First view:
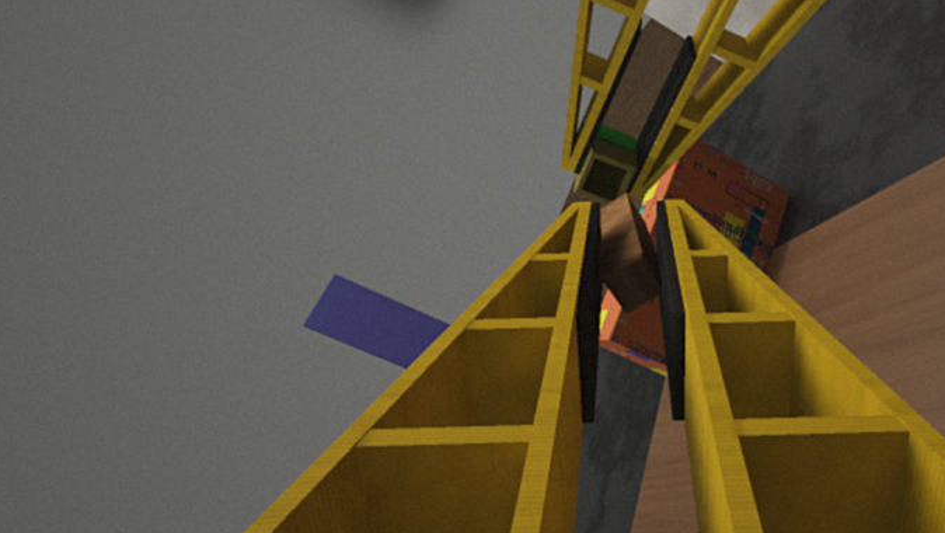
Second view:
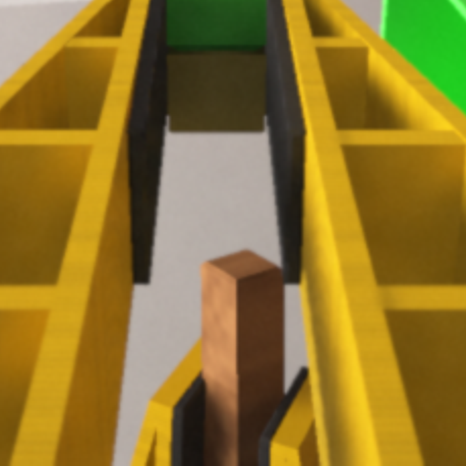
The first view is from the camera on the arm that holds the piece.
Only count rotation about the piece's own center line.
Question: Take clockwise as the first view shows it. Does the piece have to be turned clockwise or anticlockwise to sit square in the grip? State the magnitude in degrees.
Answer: clockwise, 31°
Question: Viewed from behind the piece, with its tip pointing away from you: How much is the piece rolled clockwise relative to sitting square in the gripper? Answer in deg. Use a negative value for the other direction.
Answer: -31
